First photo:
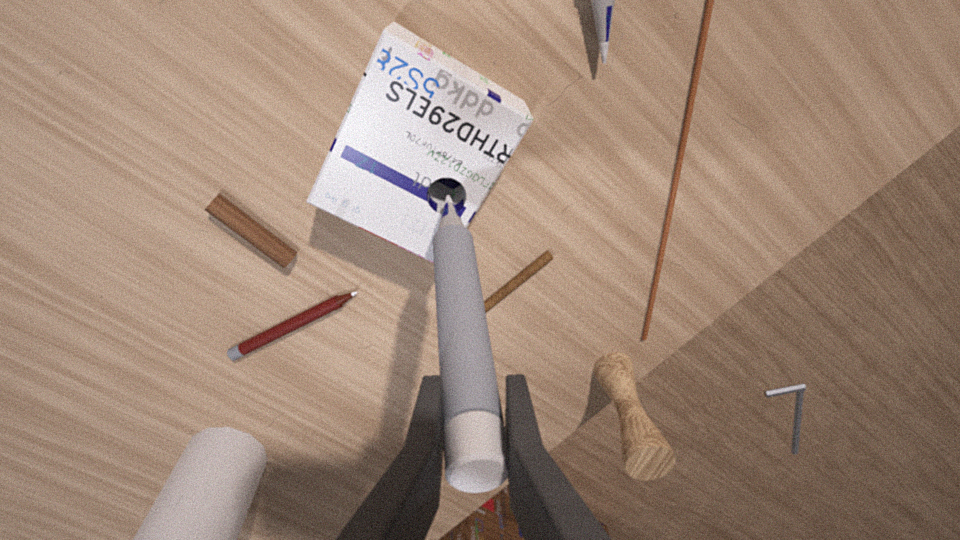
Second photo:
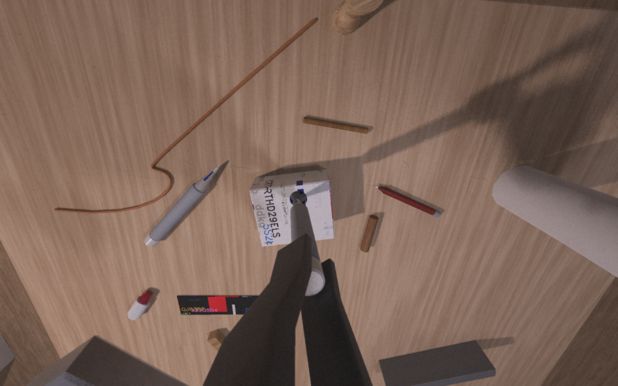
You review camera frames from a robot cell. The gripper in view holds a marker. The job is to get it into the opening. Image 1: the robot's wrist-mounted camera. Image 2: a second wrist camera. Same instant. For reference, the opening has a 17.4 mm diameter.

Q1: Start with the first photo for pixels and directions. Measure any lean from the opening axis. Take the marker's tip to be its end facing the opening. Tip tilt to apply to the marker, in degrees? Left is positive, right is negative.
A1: -4°
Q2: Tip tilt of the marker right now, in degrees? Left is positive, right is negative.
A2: +4°
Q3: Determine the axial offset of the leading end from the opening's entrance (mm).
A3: 1.5 mm
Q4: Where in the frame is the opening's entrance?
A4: [446, 196]
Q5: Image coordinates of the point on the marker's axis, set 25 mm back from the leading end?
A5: [451, 227]
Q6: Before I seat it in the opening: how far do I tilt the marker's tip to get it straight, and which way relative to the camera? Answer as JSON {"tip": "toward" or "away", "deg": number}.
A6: {"tip": "away", "deg": 6}
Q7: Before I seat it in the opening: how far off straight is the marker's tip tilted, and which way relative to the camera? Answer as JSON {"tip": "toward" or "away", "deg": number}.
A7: {"tip": "toward", "deg": 6}
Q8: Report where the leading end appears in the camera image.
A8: [448, 196]
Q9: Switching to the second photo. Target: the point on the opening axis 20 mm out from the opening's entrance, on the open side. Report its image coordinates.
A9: [298, 207]
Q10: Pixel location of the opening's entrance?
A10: [298, 198]
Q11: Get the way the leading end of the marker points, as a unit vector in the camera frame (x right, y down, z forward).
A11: [-0.09, -0.27, 0.96]
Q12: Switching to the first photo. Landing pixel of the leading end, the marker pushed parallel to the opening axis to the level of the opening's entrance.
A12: [448, 195]
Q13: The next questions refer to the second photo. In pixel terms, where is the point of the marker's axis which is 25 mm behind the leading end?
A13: [298, 207]
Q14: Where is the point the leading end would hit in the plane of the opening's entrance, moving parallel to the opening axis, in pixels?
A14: [297, 198]
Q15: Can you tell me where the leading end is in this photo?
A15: [297, 199]
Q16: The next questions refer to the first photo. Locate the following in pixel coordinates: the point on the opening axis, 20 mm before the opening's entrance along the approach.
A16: [445, 215]
